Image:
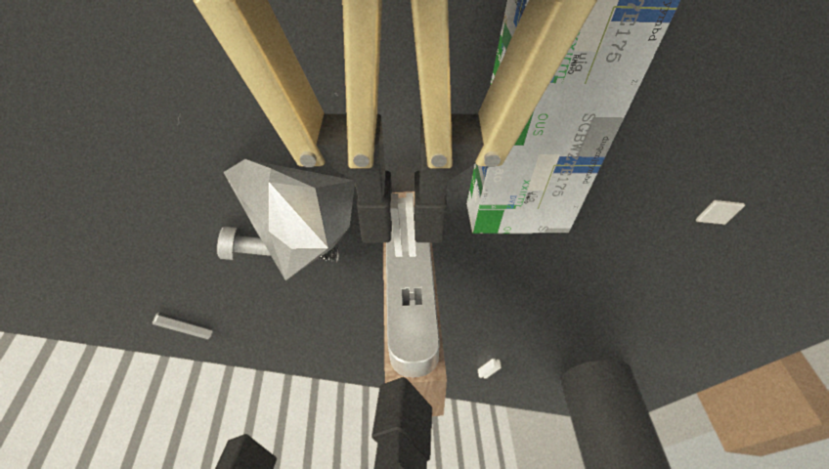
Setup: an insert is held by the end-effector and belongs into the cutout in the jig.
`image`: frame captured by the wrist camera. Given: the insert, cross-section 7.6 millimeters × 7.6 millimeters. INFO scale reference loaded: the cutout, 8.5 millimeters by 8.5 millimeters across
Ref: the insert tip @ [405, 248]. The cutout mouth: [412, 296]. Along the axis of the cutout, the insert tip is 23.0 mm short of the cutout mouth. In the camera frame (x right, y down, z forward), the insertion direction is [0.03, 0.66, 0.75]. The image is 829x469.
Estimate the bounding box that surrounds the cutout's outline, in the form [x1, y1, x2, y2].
[401, 287, 422, 305]

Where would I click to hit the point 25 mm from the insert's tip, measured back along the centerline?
[402, 202]

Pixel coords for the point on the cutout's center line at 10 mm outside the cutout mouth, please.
[411, 282]

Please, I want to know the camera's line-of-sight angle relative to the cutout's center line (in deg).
33.1°

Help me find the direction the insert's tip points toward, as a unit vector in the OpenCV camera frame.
[0.04, 0.67, 0.74]

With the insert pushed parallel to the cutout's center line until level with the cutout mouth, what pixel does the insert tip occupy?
[408, 282]

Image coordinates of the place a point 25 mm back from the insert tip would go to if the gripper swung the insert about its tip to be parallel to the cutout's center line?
[403, 202]

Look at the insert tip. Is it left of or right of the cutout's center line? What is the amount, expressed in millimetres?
left, 1.4 mm

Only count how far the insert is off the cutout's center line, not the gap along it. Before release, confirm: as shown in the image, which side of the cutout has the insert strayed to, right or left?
Left

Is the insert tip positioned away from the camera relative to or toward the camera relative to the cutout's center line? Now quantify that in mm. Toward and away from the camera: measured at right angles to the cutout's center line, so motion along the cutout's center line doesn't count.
away, 7.0 mm

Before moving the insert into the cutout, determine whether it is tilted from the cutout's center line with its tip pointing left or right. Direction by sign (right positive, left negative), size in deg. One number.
0.8

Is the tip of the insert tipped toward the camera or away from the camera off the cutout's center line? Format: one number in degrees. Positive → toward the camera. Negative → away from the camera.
1.0
